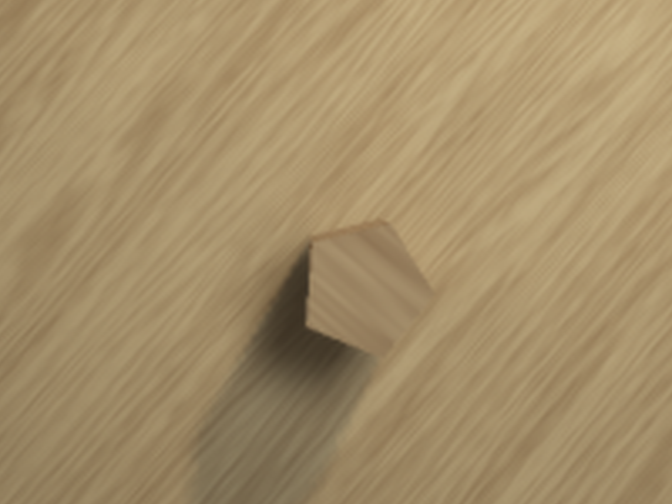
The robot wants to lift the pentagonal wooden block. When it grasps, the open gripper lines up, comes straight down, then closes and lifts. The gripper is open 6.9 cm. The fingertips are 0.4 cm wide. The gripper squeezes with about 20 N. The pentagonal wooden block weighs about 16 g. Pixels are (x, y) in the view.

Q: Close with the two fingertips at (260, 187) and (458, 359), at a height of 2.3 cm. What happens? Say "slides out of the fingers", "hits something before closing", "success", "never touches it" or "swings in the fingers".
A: success
